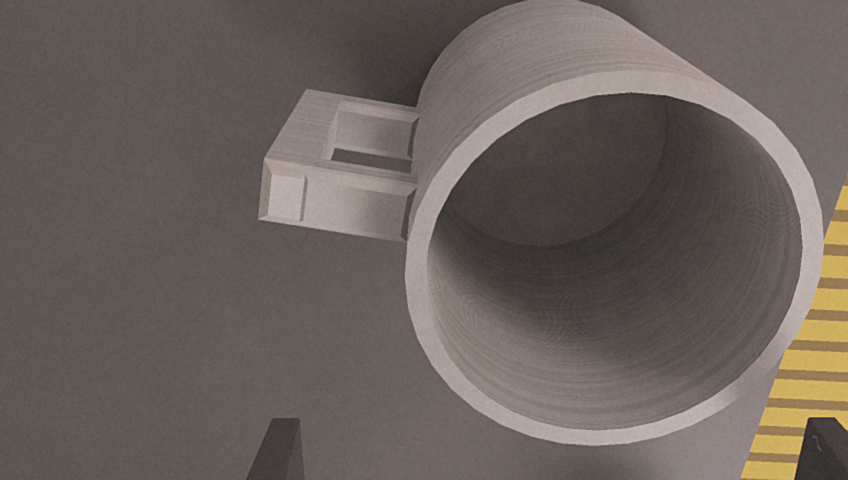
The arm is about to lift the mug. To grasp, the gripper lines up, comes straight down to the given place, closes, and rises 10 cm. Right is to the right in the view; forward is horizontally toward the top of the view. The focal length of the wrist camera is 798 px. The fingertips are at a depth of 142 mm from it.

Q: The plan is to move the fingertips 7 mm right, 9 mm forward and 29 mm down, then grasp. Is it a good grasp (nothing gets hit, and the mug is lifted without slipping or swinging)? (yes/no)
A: yes

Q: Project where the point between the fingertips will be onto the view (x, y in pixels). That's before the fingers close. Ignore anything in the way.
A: [569, 337]

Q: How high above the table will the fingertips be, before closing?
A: 69 mm
